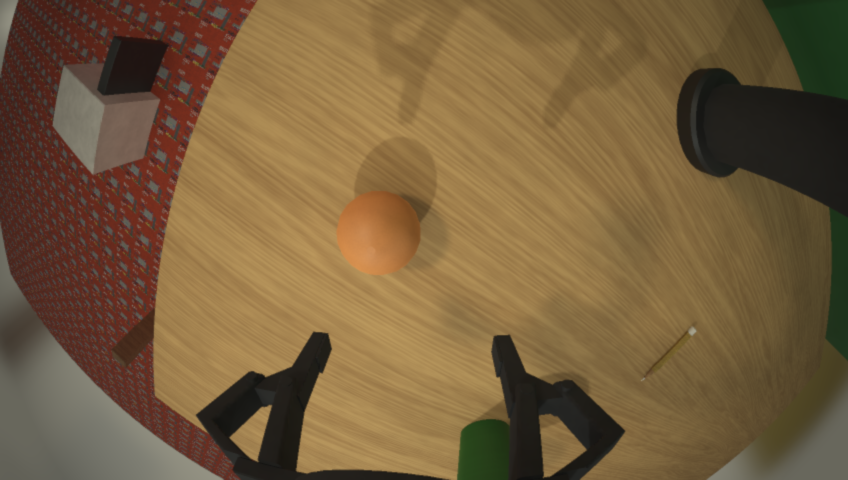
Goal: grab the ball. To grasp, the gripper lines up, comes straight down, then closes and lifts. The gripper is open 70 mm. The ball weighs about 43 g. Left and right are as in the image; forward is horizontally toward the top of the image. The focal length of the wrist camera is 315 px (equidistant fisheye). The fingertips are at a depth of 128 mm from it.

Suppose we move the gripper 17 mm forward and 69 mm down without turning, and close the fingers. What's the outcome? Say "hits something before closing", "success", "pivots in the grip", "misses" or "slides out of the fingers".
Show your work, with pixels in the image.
Open fingertips: (359, 243) and (477, 243)
Their height above the table: 33 mm
Way in: a finger hits the ball at (352, 250).
Answer: hits something before closing

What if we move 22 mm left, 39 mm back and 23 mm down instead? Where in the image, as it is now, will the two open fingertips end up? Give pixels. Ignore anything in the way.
(316, 363) and (438, 369)

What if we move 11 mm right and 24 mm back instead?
(360, 379) and (507, 380)

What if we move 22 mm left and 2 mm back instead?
(287, 339) and (441, 347)
